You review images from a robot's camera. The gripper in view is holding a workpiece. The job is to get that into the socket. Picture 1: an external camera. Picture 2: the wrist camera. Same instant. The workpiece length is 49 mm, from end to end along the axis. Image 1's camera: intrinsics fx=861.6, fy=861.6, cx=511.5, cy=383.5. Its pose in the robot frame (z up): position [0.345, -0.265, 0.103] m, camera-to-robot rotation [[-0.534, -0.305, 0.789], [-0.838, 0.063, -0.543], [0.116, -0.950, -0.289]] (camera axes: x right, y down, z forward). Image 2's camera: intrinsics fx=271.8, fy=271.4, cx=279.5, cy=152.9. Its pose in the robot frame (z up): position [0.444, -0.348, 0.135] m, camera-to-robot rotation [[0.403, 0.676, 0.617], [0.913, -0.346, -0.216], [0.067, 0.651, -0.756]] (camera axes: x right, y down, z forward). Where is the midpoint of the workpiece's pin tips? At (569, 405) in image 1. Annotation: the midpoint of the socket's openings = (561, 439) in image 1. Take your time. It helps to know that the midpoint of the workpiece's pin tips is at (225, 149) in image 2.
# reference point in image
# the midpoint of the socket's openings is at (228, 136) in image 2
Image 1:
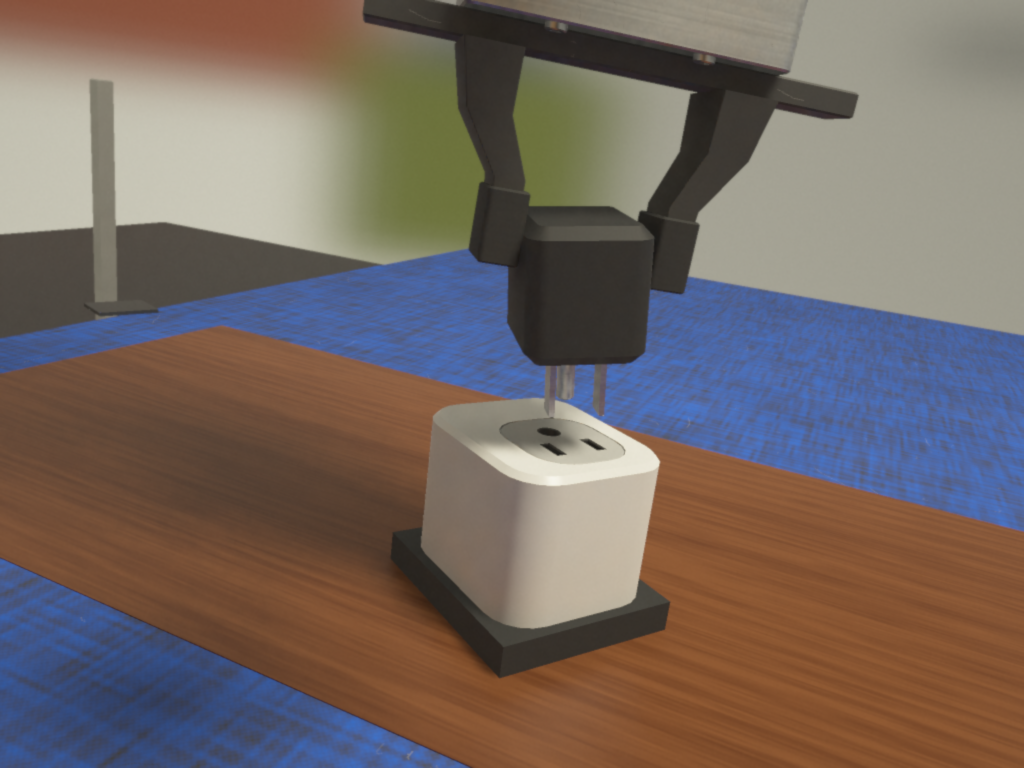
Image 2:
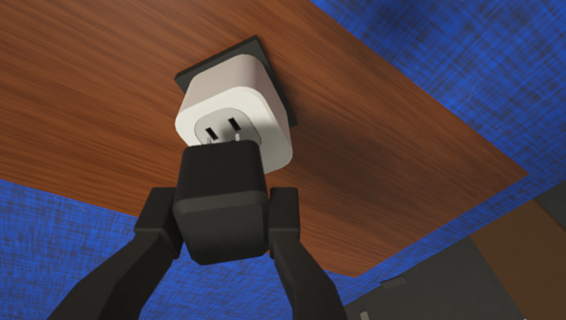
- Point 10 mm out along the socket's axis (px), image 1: (566, 403)
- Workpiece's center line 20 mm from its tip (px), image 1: (572, 331)
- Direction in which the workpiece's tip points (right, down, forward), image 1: [-0.02, 0.94, 0.34]
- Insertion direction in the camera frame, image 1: [-0.12, 0.95, 0.29]
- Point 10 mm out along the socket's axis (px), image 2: (227, 149)
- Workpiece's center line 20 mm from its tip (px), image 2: (226, 178)
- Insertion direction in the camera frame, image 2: [-0.07, -0.65, 0.76]
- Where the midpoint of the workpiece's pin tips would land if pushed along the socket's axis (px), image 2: (227, 137)
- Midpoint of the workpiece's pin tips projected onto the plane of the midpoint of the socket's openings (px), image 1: (564, 439)
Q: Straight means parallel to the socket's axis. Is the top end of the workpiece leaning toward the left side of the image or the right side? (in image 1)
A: Left side
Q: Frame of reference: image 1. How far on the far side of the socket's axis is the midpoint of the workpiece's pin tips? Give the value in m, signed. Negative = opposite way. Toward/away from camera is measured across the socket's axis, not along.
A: 0.0004
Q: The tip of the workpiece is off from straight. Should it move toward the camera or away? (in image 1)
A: toward
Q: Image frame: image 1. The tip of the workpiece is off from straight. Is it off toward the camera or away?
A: away
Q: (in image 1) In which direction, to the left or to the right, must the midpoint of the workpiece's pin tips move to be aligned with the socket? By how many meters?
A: 0.0007 m left
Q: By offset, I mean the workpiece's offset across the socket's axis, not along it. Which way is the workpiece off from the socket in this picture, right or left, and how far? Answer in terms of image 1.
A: Right, 0.7 mm
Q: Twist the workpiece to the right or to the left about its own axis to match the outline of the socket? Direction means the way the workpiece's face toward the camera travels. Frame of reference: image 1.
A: Right
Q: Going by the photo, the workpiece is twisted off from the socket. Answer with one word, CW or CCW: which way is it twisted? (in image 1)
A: CW
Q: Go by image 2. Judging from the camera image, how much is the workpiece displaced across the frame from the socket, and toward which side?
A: 0.7 mm toward the left
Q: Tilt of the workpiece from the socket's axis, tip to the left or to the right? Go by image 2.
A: Left
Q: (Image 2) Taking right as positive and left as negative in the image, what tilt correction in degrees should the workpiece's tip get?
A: 5°
